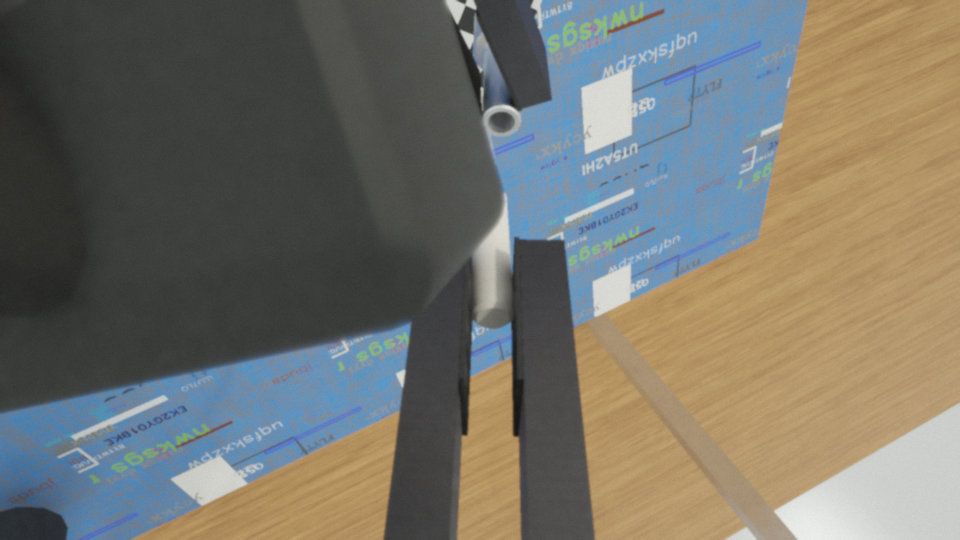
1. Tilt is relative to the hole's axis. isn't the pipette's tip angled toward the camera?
no

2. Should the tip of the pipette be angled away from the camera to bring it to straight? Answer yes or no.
no

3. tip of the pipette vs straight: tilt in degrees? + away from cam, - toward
+7°

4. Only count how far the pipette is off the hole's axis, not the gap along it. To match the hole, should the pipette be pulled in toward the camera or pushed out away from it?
Pushed out

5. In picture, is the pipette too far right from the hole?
No

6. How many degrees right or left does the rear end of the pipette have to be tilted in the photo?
2° left.

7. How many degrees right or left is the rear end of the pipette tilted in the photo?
2° right.

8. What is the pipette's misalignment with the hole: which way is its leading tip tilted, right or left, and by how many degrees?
Left, 2 degrees
